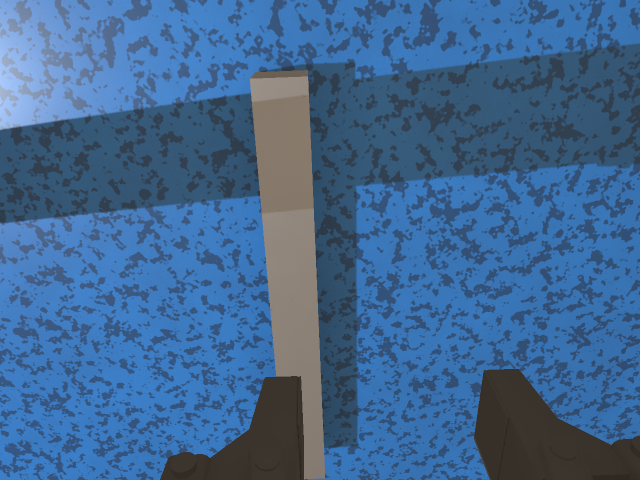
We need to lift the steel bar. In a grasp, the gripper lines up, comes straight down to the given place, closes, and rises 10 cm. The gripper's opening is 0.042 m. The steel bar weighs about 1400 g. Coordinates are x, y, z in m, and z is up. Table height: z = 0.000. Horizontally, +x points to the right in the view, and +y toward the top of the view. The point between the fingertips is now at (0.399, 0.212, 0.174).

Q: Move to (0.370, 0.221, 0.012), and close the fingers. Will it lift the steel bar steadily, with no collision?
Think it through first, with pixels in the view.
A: Open fingertips: (249, 174) and (329, 172)
Their height above the table: 0.012 m
Way in: clear.
The fingers overlap it by 0.015 m from their tips.
Width at the pads: 0.026 m
Once gripped, the pads press on it head-on.
Weight: about 1400 g
Center of mass: (295, 303), 0.079 m horizontally from the middle of where it's gripped
That's more twist than the pads can resist.
Answer: No.
